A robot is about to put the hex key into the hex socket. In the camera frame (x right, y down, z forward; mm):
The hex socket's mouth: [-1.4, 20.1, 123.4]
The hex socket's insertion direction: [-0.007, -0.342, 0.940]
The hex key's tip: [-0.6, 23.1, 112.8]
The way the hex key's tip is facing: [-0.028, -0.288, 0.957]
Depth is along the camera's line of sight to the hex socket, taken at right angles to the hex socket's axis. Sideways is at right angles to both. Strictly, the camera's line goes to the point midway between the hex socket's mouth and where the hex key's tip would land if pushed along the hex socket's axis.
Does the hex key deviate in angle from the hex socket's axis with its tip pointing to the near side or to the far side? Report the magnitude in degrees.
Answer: 3.3° to the far side
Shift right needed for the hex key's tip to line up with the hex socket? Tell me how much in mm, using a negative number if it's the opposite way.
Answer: -0.7
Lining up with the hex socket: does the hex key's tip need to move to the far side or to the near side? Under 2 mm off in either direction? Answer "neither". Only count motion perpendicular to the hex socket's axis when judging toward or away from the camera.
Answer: neither
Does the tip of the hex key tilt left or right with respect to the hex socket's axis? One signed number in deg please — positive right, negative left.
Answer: -1.2
